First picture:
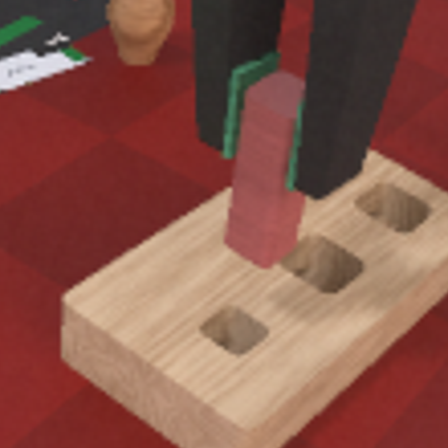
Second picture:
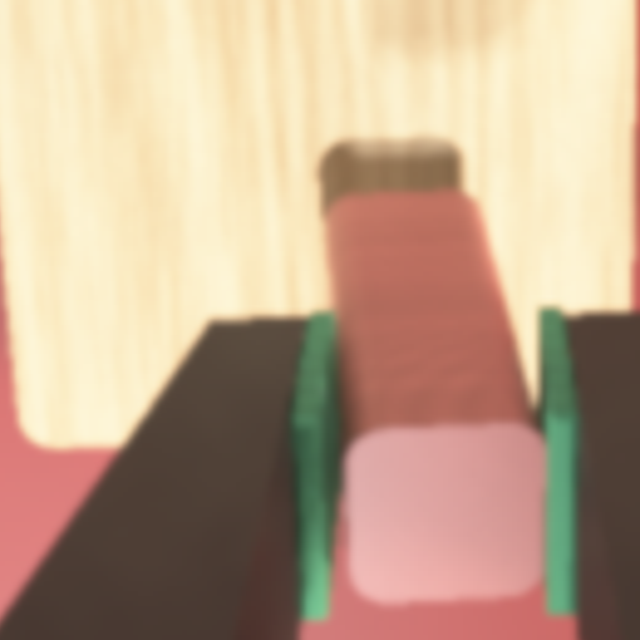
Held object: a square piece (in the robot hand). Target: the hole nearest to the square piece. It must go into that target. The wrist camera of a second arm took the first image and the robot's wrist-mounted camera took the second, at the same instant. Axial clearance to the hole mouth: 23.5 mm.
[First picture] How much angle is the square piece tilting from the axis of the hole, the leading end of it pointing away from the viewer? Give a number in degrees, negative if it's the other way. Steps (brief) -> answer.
If it were straight, the square piece would be seen about 52° from end-on
It's seen about 47° from end-on
Its rear end leans 52 - 47 = 5° toward the viewer, so its leading end points away from the viewer
Answer: 5

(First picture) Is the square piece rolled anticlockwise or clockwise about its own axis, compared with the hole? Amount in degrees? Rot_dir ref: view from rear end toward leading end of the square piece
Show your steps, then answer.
Across its leading end, its midline runs from (237, 228) to (283, 257)
Matched to the hole, that would run from (237, 228) to (283, 257)
So it's rolled about 0°
Answer: 0°

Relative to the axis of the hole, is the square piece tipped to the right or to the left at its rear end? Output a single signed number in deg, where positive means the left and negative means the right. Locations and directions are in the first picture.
1

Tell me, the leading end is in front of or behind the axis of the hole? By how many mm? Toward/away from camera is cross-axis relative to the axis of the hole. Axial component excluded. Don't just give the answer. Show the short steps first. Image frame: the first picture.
The first picture: leading end at (260, 242), hole at (234, 330)
The second picture: leading end at (405, 266), hole at (393, 208)
Let g be the gap along the axis, d the offset away from the first picture's camera, and s the offset to the right in the first picture
s ≈ 1.5 mm
In the first picture it looks 18.8 mm out along the axis: 0.73 g + 0.69 d = 18.8
In the second picture it looks 4.5 mm out along the axis: 0.31 g - 0.87 d - 0.39 s = 4.5
Solving: g = 23.4 mm, d = 2.5 mm
Answer: Behind, 2.5 mm
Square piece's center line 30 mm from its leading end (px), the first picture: (280, 127)
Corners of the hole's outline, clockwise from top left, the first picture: (194, 329), (230, 302), (274, 331), (239, 359)
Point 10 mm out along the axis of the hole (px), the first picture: (241, 296)
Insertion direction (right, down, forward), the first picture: [-0.07, 0.65, 0.75]
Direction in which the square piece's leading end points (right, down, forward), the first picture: [-0.03, 0.60, 0.80]
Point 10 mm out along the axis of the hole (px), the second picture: (398, 245)
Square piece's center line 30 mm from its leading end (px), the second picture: (437, 454)
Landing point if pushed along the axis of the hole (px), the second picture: (393, 175)
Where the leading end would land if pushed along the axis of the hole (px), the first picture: (242, 324)

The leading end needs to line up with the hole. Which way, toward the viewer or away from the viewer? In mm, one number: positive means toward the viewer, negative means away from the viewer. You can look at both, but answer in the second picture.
-2.9

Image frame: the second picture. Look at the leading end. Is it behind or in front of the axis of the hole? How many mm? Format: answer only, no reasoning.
In front, 2.9 mm
